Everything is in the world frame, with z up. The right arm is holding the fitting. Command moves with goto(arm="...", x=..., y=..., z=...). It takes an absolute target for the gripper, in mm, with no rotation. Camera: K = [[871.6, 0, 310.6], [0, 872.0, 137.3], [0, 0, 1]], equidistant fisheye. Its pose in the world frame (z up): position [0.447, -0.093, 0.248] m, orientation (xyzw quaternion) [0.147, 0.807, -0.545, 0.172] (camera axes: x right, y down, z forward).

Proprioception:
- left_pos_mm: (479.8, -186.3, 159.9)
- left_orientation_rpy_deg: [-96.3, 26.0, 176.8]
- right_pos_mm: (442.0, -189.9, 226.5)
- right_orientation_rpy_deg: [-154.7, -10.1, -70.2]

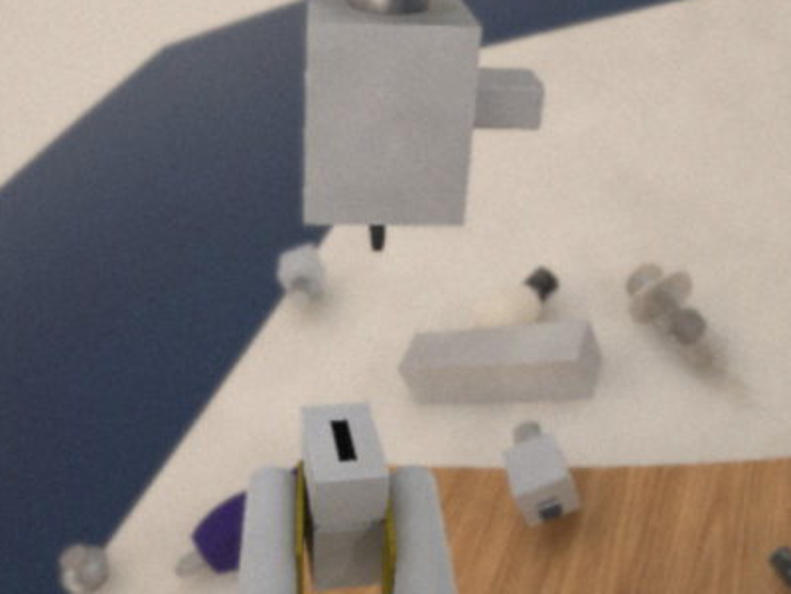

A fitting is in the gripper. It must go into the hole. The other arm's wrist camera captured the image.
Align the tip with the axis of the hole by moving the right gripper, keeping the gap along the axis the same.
goto(arm="right", x=445.4, y=-183.2, z=228.2)
